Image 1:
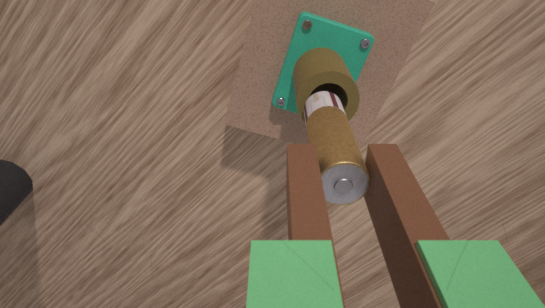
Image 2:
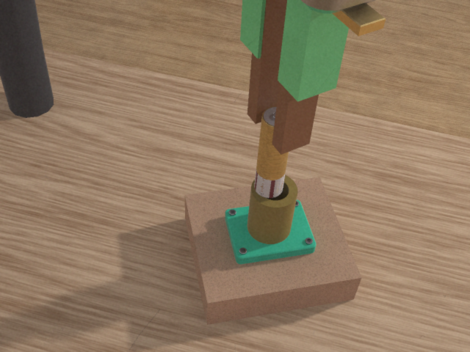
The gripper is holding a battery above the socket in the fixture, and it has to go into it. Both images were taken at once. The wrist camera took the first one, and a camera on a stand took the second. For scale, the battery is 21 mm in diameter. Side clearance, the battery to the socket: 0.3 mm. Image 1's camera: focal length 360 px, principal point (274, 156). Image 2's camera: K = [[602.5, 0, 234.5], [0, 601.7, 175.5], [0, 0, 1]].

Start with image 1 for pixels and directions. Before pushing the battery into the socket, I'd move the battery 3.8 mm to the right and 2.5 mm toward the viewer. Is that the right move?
Yes. It's already straight, so go ahead.
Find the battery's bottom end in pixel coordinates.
(322, 108)
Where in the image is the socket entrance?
(327, 101)
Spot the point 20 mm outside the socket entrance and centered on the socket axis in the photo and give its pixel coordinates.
(332, 117)
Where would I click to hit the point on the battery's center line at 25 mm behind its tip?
(328, 130)
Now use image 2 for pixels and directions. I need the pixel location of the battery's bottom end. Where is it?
(268, 187)
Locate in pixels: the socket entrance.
(274, 189)
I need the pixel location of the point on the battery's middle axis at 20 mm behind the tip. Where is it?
(271, 168)
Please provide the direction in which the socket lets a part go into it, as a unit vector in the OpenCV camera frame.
[-0.05, 0.67, 0.74]
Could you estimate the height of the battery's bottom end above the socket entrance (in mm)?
1.3
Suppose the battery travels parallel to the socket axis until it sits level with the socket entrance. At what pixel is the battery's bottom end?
(268, 188)
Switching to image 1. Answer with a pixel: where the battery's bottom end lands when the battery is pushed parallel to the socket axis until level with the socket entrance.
(322, 107)
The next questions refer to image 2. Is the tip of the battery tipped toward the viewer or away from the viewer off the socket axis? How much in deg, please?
0°
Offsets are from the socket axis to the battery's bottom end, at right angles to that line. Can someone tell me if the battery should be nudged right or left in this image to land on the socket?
It should be nudged right.
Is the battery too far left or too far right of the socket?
left
